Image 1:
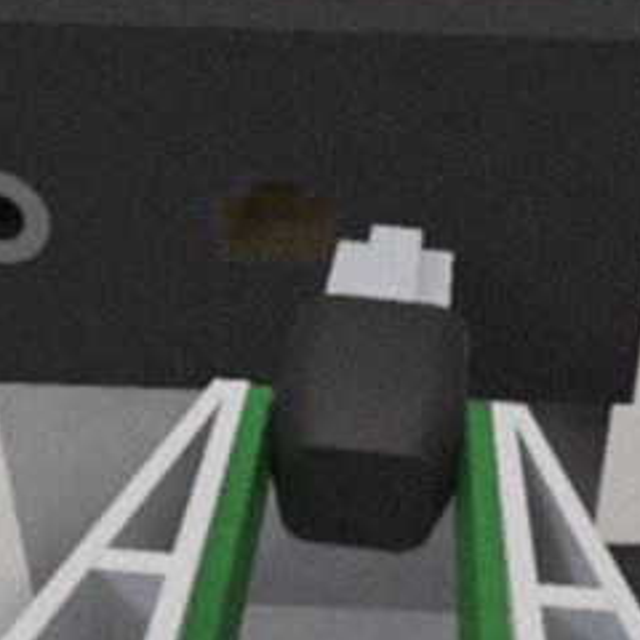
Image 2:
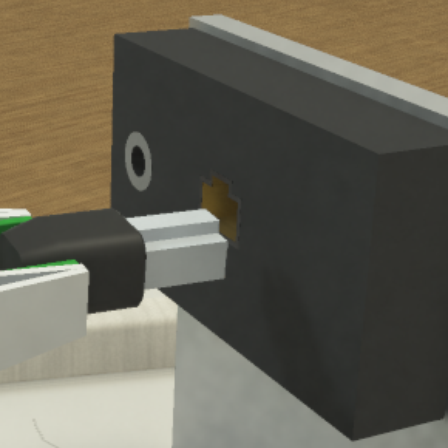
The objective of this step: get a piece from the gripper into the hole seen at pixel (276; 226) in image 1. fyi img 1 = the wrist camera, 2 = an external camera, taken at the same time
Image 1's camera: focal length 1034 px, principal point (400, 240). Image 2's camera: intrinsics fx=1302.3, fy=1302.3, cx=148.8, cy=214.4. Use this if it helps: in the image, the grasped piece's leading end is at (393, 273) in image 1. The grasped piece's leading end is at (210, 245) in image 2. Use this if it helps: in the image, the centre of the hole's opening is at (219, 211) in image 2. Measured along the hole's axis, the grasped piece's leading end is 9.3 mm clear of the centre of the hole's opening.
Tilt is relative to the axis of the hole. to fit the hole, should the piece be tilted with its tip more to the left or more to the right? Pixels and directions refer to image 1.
left

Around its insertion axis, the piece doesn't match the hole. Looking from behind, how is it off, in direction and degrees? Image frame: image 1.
Clockwise by 4°

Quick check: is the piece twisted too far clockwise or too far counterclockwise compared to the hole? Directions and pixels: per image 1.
clockwise
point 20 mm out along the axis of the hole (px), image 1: (249, 323)
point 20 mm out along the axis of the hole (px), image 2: (116, 226)
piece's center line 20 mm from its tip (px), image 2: (97, 260)
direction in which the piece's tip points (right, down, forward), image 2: [0.91, -0.11, 0.40]
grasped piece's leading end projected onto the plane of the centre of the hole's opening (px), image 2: (259, 237)
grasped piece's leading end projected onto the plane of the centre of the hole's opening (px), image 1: (396, 231)

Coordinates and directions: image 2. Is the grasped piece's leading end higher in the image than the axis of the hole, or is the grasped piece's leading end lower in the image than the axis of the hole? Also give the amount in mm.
lower, 5.5 mm

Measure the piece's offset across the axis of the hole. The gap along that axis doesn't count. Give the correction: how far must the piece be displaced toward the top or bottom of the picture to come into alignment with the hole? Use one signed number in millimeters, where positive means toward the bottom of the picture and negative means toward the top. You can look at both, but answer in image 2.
-5.5 mm
